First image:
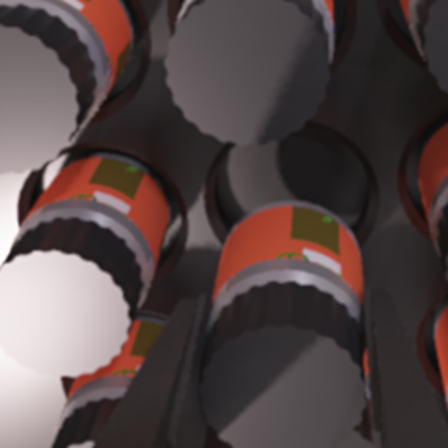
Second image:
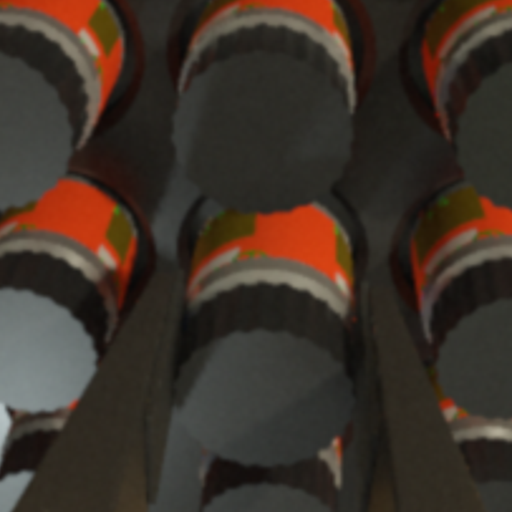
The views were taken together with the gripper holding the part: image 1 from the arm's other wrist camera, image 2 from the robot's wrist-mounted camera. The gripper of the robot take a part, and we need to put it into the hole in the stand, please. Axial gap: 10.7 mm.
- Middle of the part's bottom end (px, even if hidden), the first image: [291, 257]
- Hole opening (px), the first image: [291, 200]
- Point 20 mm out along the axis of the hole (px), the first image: [287, 251]
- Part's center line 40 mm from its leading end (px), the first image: [282, 394]
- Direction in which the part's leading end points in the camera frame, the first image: [0.03, -0.33, 0.94]
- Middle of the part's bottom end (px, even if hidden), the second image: [273, 253]
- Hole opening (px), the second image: [272, 254]
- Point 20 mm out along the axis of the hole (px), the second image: [268, 315]
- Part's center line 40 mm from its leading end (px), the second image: [263, 400]
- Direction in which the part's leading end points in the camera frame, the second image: [0.03, -0.33, 0.94]
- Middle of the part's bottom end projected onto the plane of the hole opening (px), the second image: [275, 222]
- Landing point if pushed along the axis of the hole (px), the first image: [293, 230]
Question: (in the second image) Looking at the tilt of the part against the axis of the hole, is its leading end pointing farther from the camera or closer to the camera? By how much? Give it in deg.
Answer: 0°
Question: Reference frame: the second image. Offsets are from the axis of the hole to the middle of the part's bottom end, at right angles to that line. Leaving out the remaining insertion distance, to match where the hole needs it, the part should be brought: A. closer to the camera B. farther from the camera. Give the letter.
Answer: B
